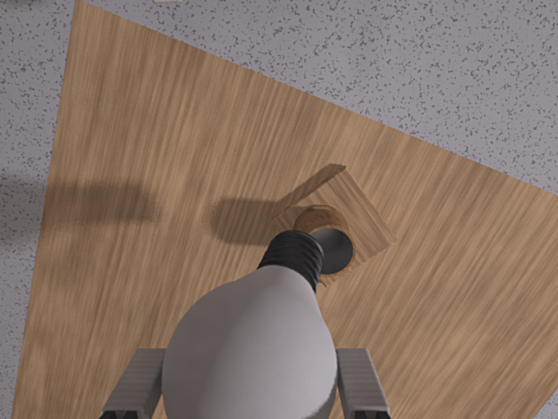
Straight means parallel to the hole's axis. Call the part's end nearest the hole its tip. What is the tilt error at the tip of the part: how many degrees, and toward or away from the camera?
7° toward the camera

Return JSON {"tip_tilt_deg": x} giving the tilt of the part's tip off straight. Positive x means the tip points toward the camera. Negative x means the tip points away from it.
{"tip_tilt_deg": 7}

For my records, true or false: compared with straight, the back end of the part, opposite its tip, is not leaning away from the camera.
False

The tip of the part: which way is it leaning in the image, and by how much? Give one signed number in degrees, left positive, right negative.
-19°

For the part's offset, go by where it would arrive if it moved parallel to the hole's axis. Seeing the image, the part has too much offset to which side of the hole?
The left

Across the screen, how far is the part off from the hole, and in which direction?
14.5 mm to the left

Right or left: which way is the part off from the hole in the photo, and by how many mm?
Left, 14.5 mm

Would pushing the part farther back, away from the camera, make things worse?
No

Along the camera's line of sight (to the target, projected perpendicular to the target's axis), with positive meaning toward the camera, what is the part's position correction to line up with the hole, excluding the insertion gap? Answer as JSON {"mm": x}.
{"mm": -13.3}
